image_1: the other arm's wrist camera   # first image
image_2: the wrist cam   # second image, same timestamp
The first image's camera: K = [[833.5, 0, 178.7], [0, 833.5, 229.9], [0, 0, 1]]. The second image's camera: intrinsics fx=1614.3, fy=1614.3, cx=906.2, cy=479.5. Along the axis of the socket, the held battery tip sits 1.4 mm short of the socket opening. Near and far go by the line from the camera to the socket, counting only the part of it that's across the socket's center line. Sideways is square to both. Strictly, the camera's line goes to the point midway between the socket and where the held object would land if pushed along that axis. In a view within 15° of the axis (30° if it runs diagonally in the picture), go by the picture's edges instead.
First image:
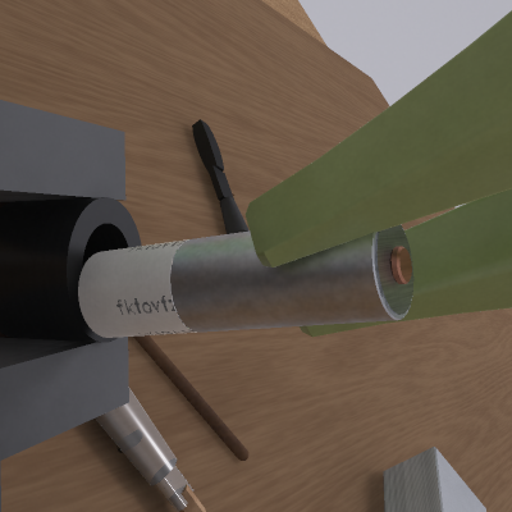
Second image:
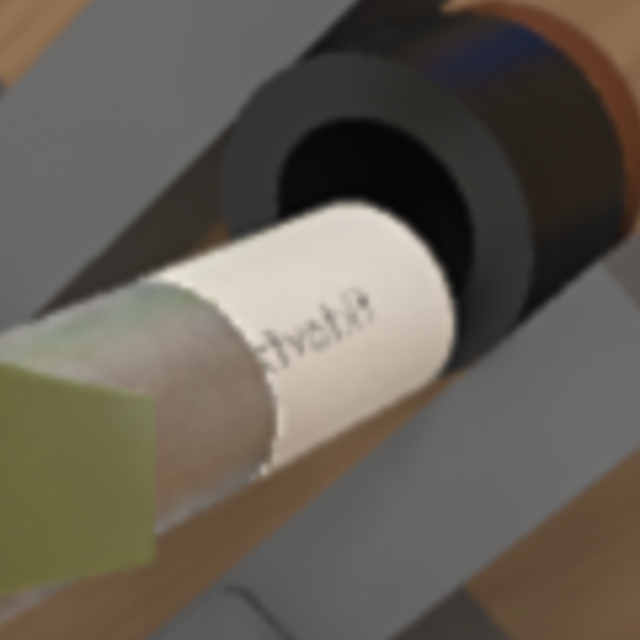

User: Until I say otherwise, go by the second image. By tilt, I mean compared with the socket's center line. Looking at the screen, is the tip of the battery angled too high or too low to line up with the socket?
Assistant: Too low
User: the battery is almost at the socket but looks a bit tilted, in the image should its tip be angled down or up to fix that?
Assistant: its tip should be angled up.
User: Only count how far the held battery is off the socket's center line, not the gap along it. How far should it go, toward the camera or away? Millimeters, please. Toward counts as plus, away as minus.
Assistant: +2.6 mm
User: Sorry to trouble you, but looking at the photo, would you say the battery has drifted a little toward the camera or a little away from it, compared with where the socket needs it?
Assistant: away
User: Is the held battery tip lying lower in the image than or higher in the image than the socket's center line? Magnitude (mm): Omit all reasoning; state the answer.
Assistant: lower, 4.5 mm
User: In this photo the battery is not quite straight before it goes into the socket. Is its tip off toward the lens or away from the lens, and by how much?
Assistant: Toward the lens, 9°
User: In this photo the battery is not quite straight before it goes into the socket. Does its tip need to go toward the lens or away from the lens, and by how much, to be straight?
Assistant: Away from the lens, 9°
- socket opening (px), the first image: [108, 269]
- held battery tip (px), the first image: [105, 294]
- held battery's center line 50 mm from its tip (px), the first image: [396, 265]
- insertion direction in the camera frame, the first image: [-0.89, 0.02, 0.45]
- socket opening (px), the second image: [374, 224]
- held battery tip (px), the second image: [374, 298]
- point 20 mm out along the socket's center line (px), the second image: [211, 313]
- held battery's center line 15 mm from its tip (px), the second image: [226, 368]
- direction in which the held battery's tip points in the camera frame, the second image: [0.38, -0.40, 0.83]
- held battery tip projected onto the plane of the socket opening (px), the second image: [384, 292]
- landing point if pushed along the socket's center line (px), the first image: [98, 294]
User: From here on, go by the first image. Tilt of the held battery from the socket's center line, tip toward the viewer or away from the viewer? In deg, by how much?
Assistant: away, 8°
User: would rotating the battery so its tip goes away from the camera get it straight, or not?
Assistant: no
